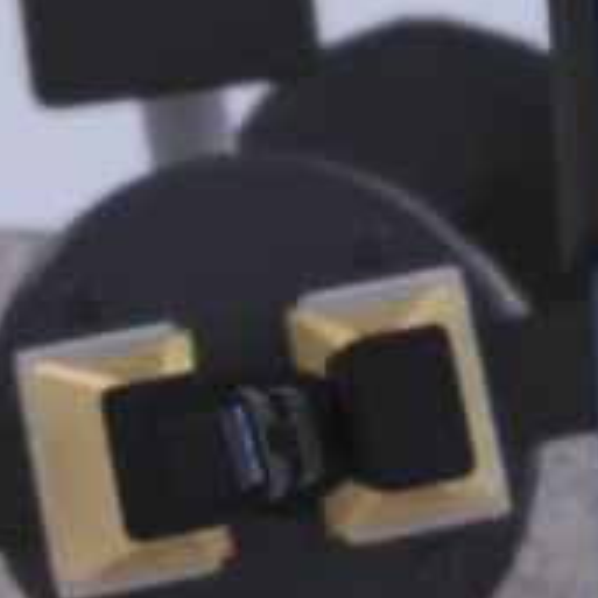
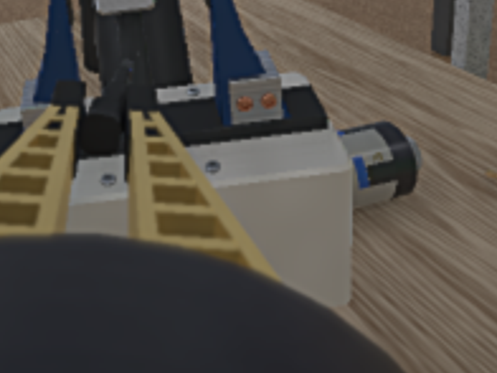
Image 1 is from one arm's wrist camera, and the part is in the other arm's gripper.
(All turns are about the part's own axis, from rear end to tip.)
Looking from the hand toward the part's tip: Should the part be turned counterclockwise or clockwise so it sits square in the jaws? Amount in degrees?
4° counterclockwise
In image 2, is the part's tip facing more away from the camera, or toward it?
Away
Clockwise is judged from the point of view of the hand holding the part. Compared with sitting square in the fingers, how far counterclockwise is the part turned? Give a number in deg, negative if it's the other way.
-4
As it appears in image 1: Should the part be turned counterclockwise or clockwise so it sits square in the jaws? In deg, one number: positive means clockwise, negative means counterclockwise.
4
